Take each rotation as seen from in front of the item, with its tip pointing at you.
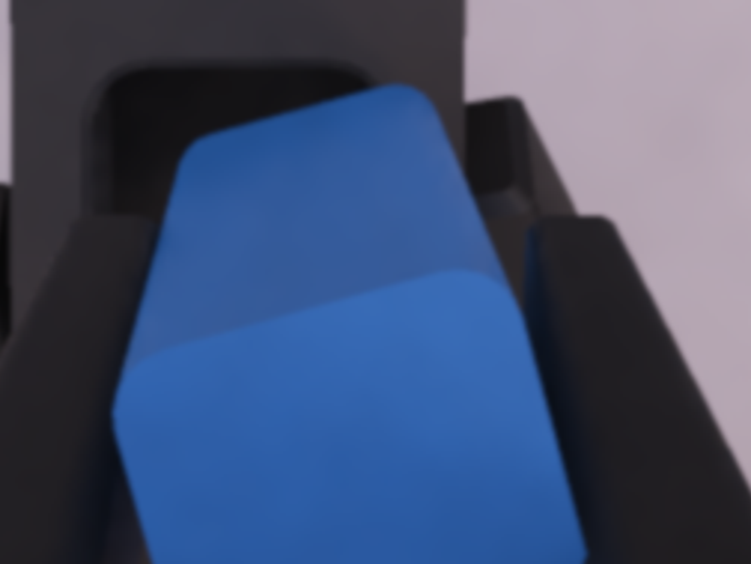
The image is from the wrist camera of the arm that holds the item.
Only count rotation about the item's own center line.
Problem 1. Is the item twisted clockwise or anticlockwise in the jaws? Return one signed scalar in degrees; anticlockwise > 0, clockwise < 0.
-15
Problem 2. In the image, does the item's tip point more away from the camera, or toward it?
Away
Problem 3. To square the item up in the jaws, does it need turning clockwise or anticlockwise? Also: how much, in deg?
Anticlockwise, 15°
